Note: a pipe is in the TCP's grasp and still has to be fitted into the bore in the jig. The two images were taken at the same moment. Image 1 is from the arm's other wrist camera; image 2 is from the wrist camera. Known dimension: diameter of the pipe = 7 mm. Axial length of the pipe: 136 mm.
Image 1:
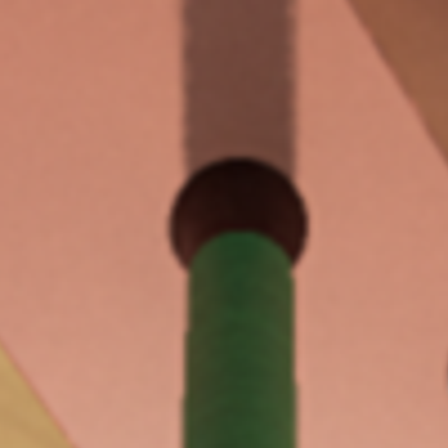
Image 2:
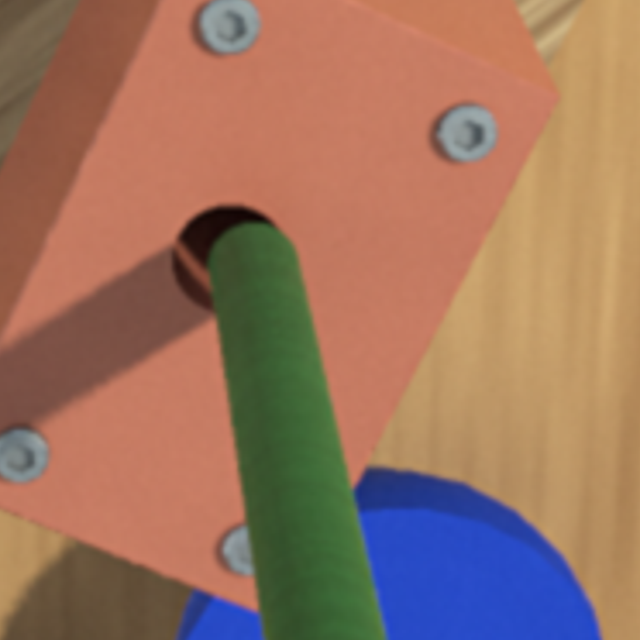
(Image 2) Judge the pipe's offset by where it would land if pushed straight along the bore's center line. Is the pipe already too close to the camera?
Yes
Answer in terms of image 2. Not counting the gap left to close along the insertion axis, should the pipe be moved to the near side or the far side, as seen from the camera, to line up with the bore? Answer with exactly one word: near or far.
far
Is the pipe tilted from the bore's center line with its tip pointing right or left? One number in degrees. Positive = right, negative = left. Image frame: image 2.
-1
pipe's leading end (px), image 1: (240, 285)
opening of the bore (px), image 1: (238, 227)
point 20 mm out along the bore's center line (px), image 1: (243, 351)
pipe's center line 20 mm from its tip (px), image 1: (239, 419)
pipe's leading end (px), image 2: (254, 266)
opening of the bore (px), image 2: (230, 259)
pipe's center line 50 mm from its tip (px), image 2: (307, 548)
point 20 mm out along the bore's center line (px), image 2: (240, 352)
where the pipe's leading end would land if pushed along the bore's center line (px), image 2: (251, 246)
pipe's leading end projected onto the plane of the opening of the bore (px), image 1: (239, 257)
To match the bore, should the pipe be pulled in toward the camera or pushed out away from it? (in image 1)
Pulled in
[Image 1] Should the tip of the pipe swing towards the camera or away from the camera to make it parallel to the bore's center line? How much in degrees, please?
away, 1°
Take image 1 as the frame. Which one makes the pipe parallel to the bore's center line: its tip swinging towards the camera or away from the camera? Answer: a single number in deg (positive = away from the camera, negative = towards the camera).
1
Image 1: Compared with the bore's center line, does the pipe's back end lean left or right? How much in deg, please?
left, 1°
